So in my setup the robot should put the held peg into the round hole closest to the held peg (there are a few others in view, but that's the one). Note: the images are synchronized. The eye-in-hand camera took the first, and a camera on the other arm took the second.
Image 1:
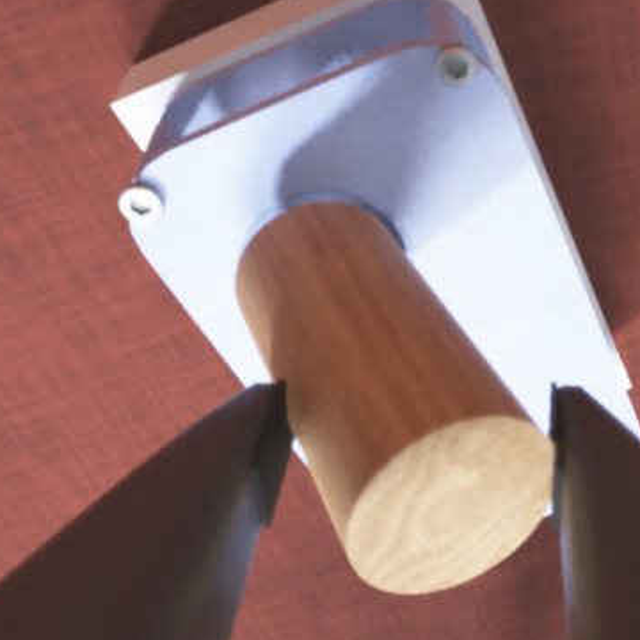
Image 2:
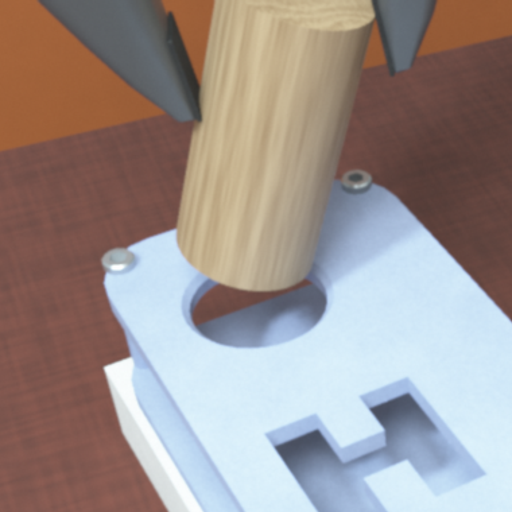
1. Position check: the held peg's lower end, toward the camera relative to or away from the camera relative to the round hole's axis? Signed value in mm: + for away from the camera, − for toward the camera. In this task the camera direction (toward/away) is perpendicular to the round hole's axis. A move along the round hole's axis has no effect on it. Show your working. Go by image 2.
Image 2: tip at [245, 246], round hole at [257, 297]
Image 1: tip at [318, 277], round hole at [328, 268]
Let g be the gap along the axis, d the offset away from image 2's camera, and s the offset to the right in image 2
s ≈ -0.8 mm
In image 2 it looks 10.3 mm out along the axis: 0.78 g + 0.63 d = 10.3
In image 1 it looks 1.5 mm out along the axis: 0.52 g - 0.84 d - 0.14 s = 1.5
Solving: g = 9.7 mm, d = 4.3 mm
Final answer: 4.3

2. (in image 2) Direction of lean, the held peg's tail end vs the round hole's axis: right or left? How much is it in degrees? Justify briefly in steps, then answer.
Tip at [245, 246]
50 mm back along its center line: [293, 20]
If it were straight, that would be at [205, 14]
The difference has a component of 86.0 px right
At about 5.8 px/mm, that's 86.0 / 5.8 = 14.8 mm
Its tail end leans asin(14.8 / 50) = 17° that way, so its tip points left
Final answer: 17° right
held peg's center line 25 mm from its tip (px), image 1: [369, 362]
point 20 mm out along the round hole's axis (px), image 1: [328, 334]
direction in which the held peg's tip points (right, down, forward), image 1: [-0.45, -0.52, 0.72]
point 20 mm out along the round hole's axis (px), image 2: [244, 216]
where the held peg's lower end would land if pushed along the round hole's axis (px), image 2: [251, 284]
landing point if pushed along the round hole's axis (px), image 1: [319, 247]
